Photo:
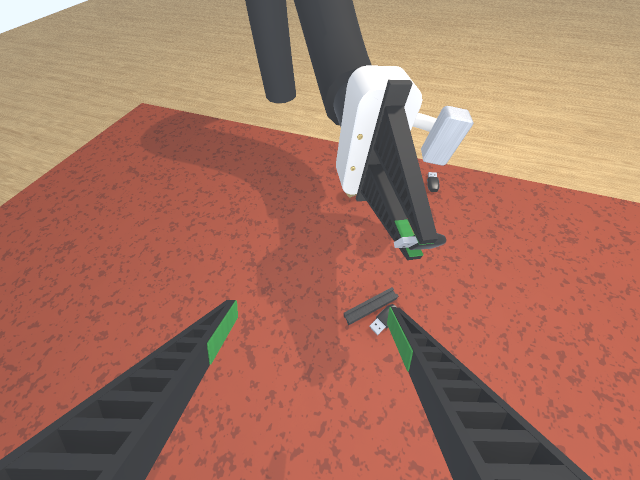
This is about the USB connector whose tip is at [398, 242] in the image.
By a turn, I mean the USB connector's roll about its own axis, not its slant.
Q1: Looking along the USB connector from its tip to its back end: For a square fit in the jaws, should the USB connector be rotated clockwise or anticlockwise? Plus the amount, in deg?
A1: Anticlockwise, 15°
